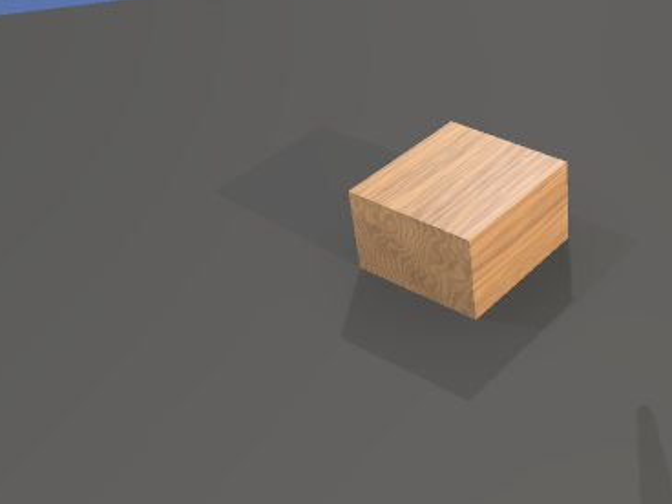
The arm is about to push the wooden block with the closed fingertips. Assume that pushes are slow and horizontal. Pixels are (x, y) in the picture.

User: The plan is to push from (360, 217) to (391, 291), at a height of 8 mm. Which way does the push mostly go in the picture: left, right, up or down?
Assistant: down

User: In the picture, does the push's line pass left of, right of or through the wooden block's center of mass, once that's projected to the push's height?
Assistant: Left of it

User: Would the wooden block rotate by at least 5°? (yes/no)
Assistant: yes
